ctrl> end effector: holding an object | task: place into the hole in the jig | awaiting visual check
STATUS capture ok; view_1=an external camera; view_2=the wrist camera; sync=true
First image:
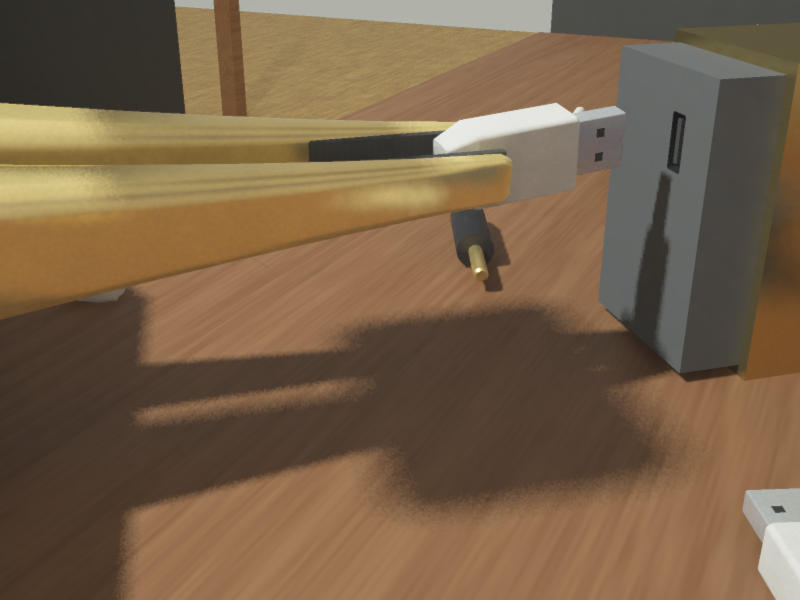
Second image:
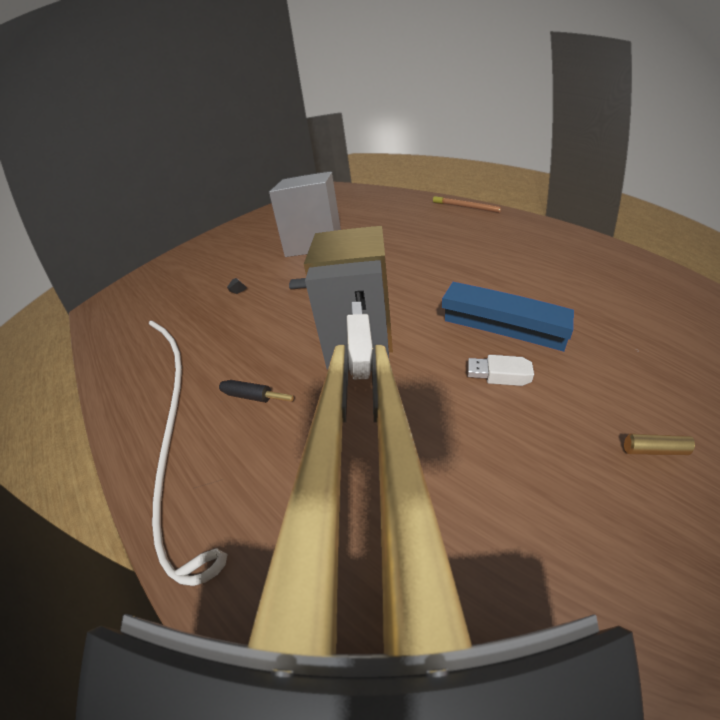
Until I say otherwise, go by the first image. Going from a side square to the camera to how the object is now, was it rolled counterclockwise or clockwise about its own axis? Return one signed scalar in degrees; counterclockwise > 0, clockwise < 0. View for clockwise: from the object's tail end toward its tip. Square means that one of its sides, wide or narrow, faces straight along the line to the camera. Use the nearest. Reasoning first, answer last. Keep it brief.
Across its tip, its midline runs from (616, 163) to (620, 108)
Square to the camera, that would run from (622, 165) to (613, 107)
So it's rolled about 26° clockwise
Final answer: -26

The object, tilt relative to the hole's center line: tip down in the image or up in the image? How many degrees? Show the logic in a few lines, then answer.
Tip at (618, 136)
20 mm back along its center line: (531, 153)
If it were straight, that would be at (528, 143)
The difference has a component of 10.0 px down in the image
At about 5.01 px/mm, that's 10.0 / 5.01 = 2.0 mm
Its tail end leans asin(2.0 / 20) = 6° that way, so its tip points up in the image
Final answer: up, 6 deg

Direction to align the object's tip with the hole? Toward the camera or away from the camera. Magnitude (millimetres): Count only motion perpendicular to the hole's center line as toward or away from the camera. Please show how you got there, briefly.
The first image: tip at (618, 136), hole at (676, 142)
The second image: tip at (356, 311), hole at (360, 300)
Let g be the gap along the axis, d the offset away from the first image's camera, and s the offset downward in the first image
s ≈ -2.2 mm
In the first image it looks 11.4 mm out along the axis: 0.86 g + 0.52 d = 11.4
In the second image it looks -1.9 mm across the axis (right is positive): -0.91 d + 0.42 s = -1.9
Solving: g = 12.6 mm, d = 1.1 mm
Final answer: toward, 1.1 mm

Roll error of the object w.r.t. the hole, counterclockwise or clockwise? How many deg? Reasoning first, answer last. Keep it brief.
Across its tip, its midline runs from (616, 163) to (620, 108)
Matched to the hole, that would run from (617, 164) to (618, 107)
So it's rolled about 7° clockwise
Final answer: clockwise, 7 deg

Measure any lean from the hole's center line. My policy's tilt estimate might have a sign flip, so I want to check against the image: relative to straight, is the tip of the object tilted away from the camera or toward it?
The tip is tilted away from the camera.

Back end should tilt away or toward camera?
away

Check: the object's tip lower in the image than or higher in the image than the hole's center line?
higher

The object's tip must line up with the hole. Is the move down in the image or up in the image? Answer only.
down

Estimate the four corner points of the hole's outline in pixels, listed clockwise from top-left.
(673, 110), (686, 115), (678, 174), (666, 168)

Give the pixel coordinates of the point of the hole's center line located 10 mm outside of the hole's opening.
(633, 146)

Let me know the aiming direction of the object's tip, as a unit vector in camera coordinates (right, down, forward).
[0.94, -0.22, 0.27]

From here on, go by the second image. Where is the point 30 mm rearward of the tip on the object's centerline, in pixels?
(359, 353)

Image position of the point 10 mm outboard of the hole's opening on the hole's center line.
(360, 310)

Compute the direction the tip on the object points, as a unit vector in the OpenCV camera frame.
[-0.06, -0.72, 0.69]

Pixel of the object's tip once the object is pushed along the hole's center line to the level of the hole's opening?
(357, 297)

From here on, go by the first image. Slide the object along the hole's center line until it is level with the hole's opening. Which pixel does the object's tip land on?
(673, 132)
